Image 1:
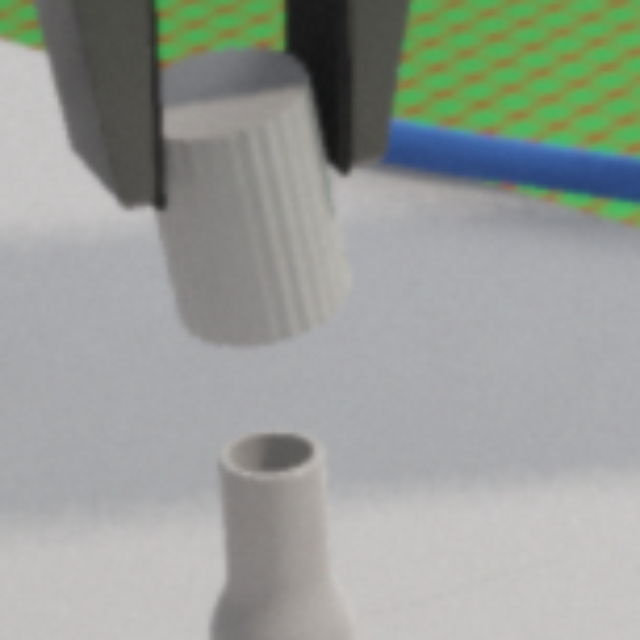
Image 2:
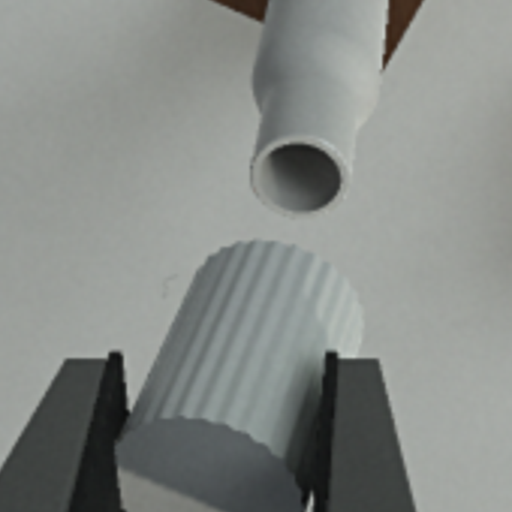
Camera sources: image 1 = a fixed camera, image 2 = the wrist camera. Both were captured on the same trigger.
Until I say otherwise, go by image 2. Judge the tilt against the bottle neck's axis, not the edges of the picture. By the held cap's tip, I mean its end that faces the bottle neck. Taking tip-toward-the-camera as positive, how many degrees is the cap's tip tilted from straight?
5 degrees
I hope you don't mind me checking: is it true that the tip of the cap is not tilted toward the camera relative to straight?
No
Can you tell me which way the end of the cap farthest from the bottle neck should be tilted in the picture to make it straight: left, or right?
Right
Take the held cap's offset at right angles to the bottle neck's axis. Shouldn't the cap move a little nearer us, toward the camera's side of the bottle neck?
Yes
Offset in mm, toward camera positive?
-3.0 mm
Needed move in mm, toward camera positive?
3.0 mm
